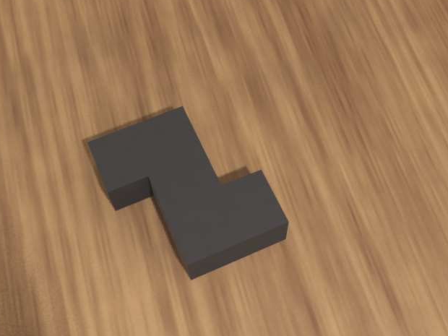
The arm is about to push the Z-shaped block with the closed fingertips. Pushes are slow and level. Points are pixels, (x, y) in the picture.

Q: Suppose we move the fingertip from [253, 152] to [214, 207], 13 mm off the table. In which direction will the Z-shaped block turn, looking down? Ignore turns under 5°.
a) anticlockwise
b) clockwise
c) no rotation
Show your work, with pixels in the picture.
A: In the picture, it goes mostly down.
The center of mass is at [186, 190].
The push's line passes right of the center of mass.
Pushing down, right of the center of mass, turns it clockwise.
Answer: b
